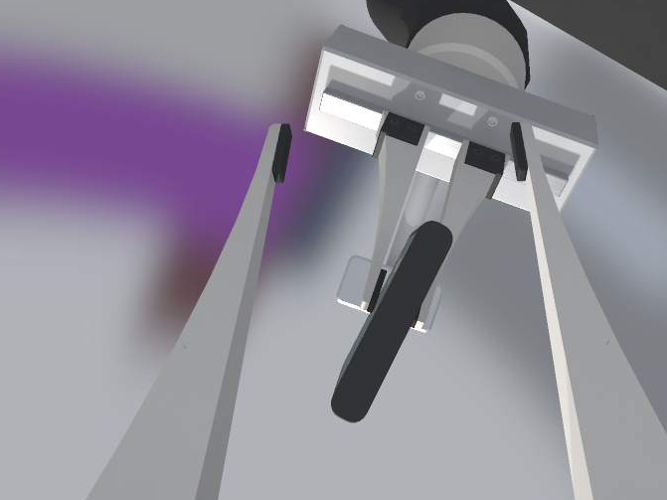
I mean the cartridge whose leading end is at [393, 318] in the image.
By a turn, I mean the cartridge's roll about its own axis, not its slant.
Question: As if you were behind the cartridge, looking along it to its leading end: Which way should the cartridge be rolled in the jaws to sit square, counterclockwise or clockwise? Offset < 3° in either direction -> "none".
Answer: Clockwise
